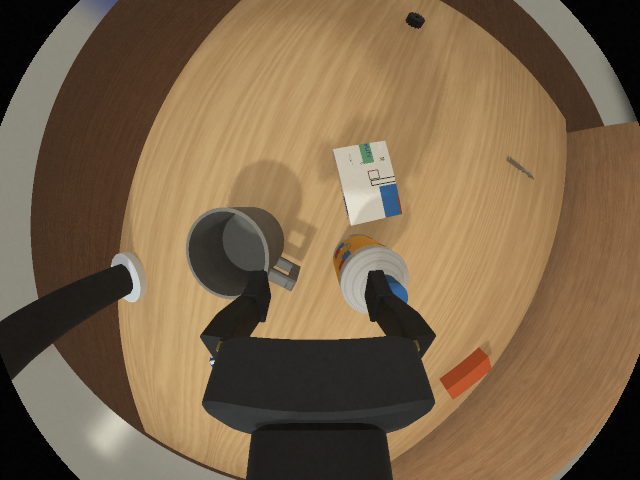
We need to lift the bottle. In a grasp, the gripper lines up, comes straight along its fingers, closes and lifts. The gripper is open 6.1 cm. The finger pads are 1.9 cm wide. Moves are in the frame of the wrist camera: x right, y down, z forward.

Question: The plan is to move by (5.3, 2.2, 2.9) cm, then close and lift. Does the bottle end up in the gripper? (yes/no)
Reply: yes

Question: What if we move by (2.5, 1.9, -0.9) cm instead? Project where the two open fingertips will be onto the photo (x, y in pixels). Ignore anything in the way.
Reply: (308, 319) and (405, 314)

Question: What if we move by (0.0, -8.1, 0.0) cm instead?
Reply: (271, 158) and (364, 158)

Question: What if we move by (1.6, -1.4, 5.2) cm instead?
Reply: (301, 256) and (371, 255)

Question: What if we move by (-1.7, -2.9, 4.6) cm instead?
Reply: (262, 238) and (334, 238)

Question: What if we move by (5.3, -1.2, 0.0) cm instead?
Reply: (354, 266) and (439, 263)

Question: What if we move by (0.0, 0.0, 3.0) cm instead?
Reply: (278, 276) and (357, 276)

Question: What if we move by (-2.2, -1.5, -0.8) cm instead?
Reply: (230, 261) and (331, 262)

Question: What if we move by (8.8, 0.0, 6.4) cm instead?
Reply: (379, 269) and (434, 267)
